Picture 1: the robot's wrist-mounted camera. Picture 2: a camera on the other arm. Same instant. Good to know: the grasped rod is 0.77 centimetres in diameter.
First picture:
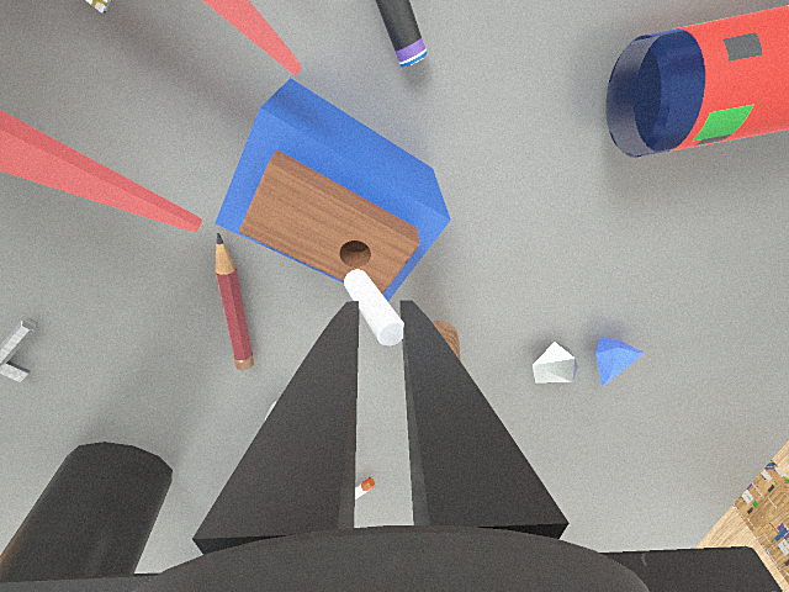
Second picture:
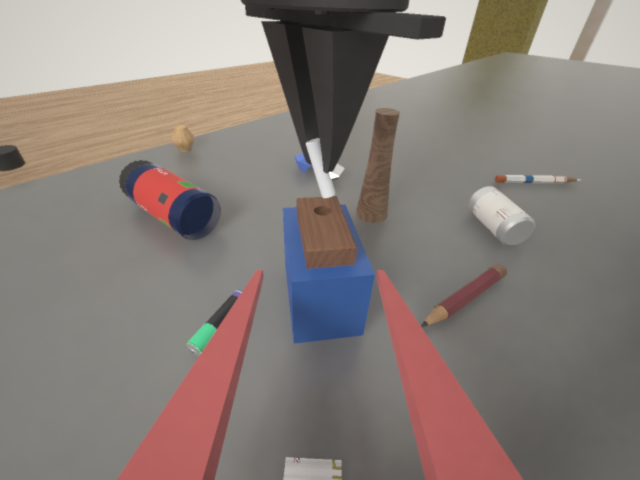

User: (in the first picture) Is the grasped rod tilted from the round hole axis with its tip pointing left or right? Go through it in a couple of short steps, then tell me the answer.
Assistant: Tip at (355, 280)
30 mm back along its center line: (390, 331)
If it were straight, that would be at (351, 349)
The difference has a component of 37.6 px right
At about 4.01 px/mm, that's 37.6 / 4.01 = 9.4 mm
Its back end leans asin(9.4 / 30) = 18° that way, so its tip points left
So: left
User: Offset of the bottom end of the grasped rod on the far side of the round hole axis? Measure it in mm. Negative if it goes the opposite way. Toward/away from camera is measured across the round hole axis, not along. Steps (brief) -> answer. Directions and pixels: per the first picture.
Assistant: The first picture: tip at (355, 280), round hole at (355, 254)
The second picture: tip at (328, 195), round hole at (322, 210)
Let g be the gap along the axis, d the offset away from the first picture's camera, and s the offset to the right in the first picture
s ≈ 0.7 mm
In the first picture it looks 8.0 mm out along the axis: 0.52 g + 0.85 d = 8.0
In the second picture it looks 8.6 mm out along the axis: 0.84 g + 0.32 d + 0.44 s = 8.6
Solving: g = 8.2 mm, d = 4.4 mm
So: 4.4
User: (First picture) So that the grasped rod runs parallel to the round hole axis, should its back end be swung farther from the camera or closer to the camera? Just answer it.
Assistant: farther
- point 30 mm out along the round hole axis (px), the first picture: (350, 314)
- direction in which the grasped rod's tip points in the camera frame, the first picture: [-0.37, -0.46, 0.81]
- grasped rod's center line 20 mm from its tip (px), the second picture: (318, 161)
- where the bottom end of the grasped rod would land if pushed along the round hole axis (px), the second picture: (328, 207)
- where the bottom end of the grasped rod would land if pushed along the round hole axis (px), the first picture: (356, 266)
